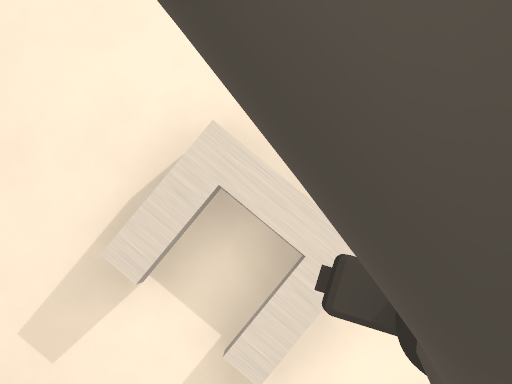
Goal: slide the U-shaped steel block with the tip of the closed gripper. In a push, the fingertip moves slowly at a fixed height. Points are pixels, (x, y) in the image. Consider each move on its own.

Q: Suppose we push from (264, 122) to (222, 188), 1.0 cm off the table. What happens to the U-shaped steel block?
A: It slides, and turns counterclockwise by about 20° (seen from above).

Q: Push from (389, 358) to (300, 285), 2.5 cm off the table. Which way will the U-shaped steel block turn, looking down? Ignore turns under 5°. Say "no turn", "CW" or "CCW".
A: no turn

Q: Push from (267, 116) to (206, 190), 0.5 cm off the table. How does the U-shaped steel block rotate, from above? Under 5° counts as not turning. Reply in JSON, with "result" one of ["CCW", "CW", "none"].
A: {"result": "CCW"}
